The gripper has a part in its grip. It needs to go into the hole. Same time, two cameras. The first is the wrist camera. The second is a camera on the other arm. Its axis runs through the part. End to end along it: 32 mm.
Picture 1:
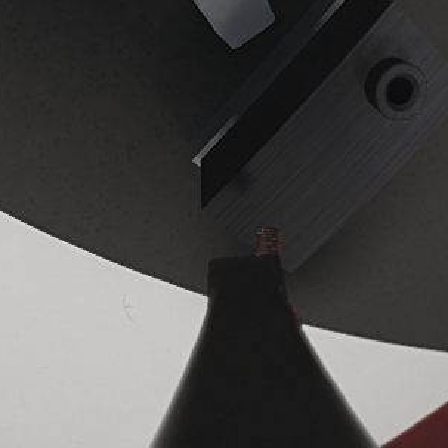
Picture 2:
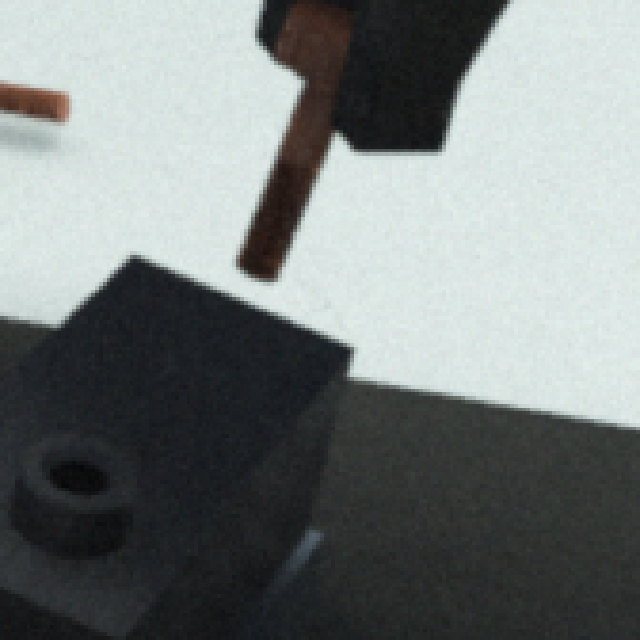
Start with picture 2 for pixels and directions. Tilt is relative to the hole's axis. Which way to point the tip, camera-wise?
Away from the camera.
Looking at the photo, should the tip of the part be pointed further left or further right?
It should be pointed further right.
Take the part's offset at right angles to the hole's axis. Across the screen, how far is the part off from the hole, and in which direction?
15 mm to the right
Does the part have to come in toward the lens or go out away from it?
in
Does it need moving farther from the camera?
No.
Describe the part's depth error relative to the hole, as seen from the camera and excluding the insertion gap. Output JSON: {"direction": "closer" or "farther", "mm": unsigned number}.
{"direction": "farther", "mm": 41}
